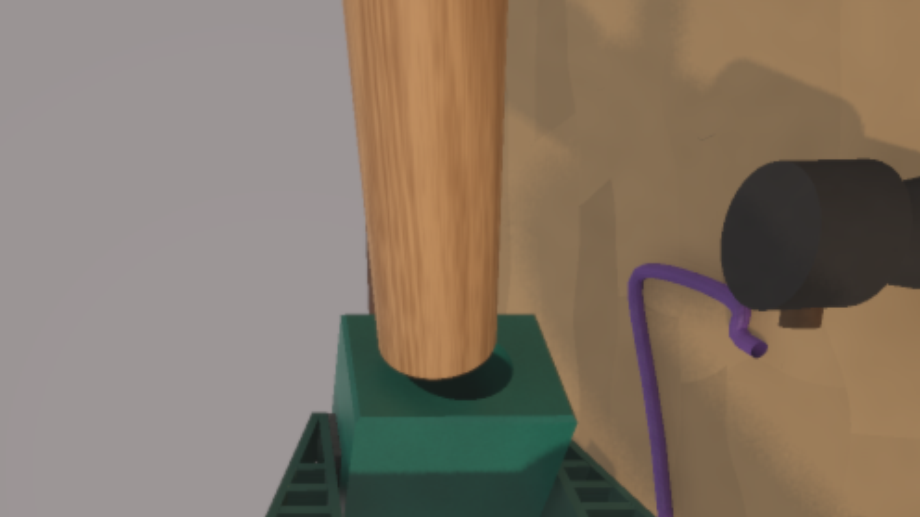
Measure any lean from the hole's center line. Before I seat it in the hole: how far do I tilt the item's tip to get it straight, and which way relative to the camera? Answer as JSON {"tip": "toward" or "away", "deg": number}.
{"tip": "toward", "deg": 4.2}
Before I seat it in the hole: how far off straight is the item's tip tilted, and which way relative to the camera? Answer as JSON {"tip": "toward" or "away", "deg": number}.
{"tip": "away", "deg": 4.2}
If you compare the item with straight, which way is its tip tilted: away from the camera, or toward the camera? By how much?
Away from the camera, 4.2 degrees
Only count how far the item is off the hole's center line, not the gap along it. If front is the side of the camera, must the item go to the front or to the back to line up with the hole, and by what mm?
To the back, 1.8 mm.
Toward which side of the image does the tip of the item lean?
Right
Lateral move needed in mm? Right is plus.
3.9 mm
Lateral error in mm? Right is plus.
-3.9 mm
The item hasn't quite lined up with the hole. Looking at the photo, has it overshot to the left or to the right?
It has overshot to the left.
